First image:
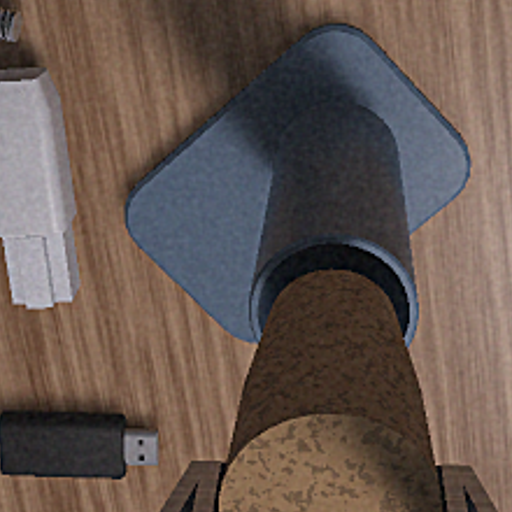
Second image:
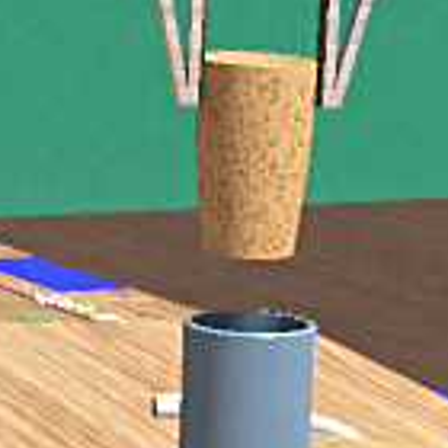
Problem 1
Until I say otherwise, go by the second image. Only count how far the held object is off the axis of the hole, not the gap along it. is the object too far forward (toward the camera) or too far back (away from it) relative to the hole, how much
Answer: too far back, 4.3 mm

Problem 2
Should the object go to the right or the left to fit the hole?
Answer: It should go to the right.

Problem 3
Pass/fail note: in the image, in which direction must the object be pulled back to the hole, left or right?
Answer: Right

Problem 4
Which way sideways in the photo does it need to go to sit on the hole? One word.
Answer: right
